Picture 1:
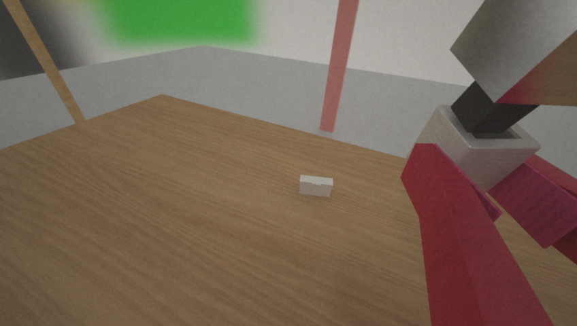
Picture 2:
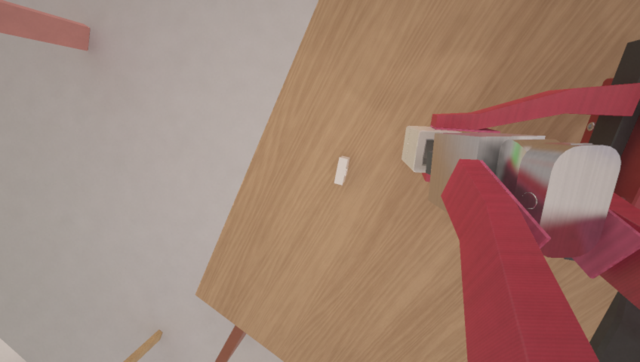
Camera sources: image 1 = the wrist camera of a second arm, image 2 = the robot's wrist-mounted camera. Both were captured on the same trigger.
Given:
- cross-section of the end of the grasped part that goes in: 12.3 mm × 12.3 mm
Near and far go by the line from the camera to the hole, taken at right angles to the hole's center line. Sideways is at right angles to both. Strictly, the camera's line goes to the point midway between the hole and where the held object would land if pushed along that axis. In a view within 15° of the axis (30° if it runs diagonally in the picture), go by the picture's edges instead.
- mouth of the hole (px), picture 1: [484, 123]
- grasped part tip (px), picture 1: [473, 120]
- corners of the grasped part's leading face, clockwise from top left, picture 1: [450, 108], [480, 109], [498, 133], [467, 132]
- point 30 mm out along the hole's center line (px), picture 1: [568, 27]
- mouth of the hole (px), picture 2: [437, 153]
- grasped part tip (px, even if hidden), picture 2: [436, 161]
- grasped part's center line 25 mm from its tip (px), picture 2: [464, 170]
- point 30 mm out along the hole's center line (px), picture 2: [462, 166]
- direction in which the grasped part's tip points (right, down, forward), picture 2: [-0.04, -0.24, 0.97]
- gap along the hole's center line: 1.4 mm
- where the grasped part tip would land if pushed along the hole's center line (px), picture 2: [435, 161]
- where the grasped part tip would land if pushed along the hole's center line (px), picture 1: [471, 123]
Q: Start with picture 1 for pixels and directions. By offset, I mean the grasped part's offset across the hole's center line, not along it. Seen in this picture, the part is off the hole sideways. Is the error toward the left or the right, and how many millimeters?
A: Toward the left, 3.2 mm
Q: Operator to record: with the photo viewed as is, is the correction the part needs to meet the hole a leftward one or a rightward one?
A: Rightward
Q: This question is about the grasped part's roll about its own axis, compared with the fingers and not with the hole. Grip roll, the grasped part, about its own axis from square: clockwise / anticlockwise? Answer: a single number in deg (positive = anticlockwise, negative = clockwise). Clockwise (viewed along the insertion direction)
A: 3
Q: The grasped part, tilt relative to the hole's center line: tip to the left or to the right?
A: left
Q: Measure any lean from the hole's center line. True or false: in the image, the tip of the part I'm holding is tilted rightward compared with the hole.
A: False
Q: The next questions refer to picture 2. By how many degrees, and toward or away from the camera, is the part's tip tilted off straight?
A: 5 degrees, toward the camera.
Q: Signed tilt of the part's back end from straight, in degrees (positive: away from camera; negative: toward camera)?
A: +5°
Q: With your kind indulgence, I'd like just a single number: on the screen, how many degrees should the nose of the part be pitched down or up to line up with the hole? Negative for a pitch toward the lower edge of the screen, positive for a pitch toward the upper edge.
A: +8°
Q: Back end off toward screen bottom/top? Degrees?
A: Toward screen top, 8°
